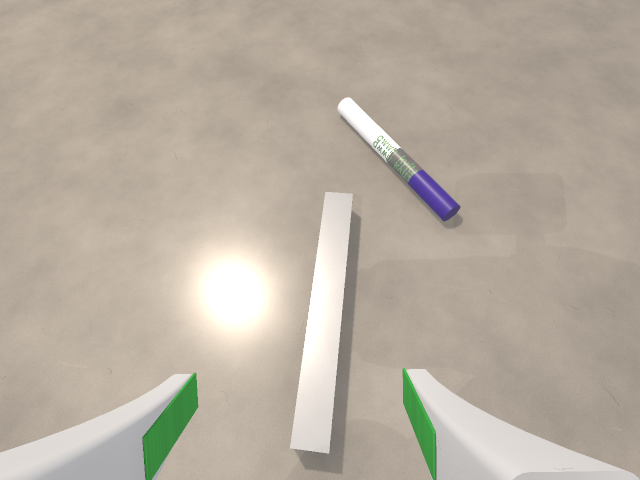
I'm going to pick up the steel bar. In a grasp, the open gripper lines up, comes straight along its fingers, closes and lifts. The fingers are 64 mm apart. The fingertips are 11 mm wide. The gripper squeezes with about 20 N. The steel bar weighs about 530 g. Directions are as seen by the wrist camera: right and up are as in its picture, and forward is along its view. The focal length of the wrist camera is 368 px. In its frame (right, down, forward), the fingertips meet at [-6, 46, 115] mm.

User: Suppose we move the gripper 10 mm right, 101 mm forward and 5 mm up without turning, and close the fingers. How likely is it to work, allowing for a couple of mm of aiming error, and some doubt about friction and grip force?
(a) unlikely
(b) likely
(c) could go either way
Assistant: a

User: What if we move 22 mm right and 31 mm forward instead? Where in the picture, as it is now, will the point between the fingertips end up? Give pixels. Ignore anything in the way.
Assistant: [360, 356]

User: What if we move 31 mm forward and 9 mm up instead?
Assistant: [303, 332]

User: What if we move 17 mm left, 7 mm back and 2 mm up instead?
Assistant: [241, 389]
